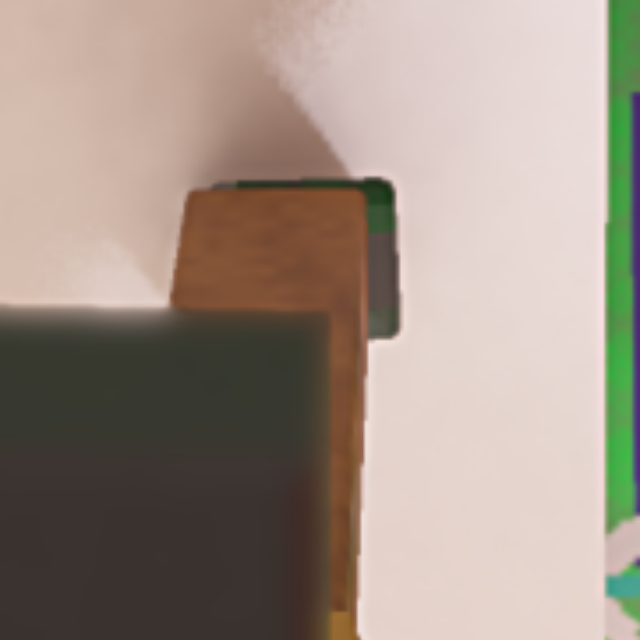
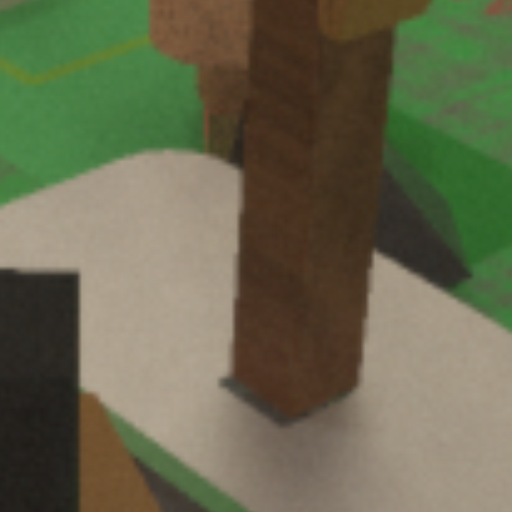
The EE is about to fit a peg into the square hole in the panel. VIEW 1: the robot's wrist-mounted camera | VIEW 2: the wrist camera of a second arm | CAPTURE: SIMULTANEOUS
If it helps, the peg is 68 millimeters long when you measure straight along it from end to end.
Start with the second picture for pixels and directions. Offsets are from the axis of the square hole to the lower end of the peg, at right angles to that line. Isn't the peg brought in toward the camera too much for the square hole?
No
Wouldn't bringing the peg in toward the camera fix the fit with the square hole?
Yes
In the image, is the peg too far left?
No
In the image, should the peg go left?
Yes
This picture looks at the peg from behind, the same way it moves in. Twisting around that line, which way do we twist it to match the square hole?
Counterclockwise.
